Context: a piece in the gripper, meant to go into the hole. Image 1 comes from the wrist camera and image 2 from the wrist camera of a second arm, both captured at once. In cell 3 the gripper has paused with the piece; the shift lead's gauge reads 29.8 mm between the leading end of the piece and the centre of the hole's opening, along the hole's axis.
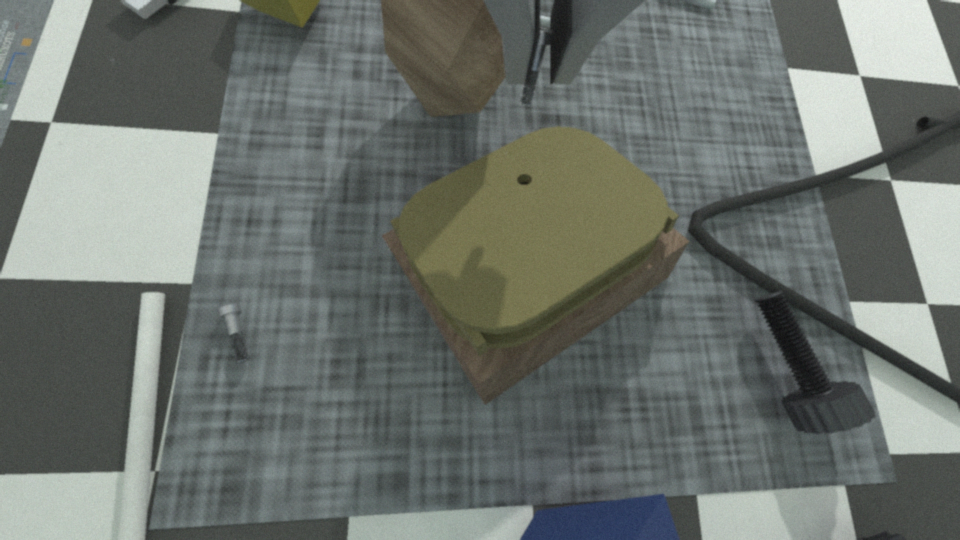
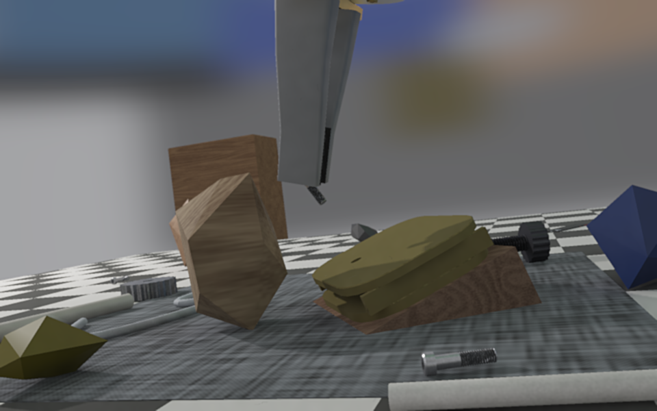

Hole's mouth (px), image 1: [524, 179]
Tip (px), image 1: [525, 103]
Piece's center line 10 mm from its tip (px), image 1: [533, 67]
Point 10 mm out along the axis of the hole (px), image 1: [524, 158]
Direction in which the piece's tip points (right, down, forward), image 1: [-0.17, 0.75, 0.64]
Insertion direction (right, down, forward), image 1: [0.07, 0.54, 0.84]
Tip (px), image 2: [323, 202]
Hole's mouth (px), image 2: [356, 260]
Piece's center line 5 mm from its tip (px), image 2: [316, 194]
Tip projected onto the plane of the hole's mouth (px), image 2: [352, 261]
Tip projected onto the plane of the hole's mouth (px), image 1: [524, 175]
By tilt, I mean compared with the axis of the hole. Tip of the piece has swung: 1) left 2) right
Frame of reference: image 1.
1
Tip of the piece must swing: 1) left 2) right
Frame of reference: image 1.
2
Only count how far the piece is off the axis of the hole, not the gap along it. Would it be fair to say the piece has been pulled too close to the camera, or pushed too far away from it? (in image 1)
pushed
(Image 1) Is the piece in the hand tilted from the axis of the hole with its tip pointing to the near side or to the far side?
Near side
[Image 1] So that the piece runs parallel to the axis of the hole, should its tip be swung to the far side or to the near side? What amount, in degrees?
18° to the far side
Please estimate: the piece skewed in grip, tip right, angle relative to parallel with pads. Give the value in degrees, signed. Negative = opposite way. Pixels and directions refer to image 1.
-10
